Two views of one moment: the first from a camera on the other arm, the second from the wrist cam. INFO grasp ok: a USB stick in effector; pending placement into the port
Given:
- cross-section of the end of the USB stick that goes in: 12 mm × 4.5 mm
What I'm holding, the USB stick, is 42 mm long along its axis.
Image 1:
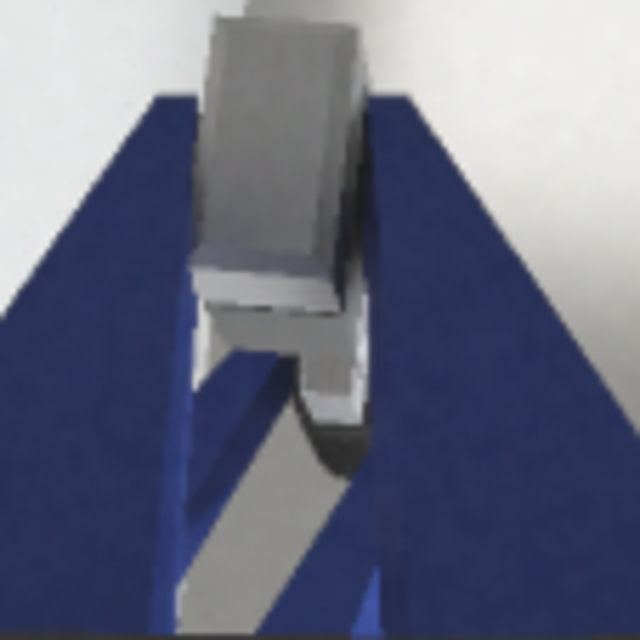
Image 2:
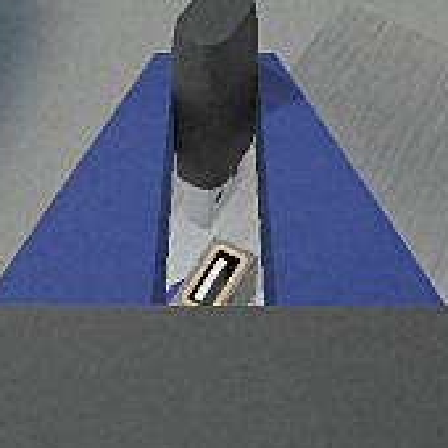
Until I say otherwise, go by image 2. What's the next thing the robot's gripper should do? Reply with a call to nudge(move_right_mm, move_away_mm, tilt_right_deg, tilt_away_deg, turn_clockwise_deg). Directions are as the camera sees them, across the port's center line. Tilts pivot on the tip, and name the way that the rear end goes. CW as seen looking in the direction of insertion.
nudge(0.0, 0.1, 0, 0, 0)
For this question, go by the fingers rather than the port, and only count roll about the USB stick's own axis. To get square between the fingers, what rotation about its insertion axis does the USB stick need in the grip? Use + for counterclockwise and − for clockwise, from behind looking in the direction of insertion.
29°
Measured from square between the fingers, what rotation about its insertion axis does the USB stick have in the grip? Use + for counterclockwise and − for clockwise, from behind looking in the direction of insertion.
-29°
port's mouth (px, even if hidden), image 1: (305, 242)
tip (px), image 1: (332, 326)
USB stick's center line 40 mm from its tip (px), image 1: (364, 418)
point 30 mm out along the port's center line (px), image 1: (337, 336)
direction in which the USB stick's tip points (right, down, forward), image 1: [-0.12, -0.24, -0.96]
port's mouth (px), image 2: (214, 278)
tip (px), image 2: (214, 199)
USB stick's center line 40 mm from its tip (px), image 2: (215, 25)
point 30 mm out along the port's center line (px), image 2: (215, 183)
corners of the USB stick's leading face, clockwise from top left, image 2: (220, 168), (244, 179), (208, 232), (184, 220)
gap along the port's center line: 25.7 mm
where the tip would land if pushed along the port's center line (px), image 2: (214, 279)
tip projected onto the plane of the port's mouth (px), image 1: (304, 244)
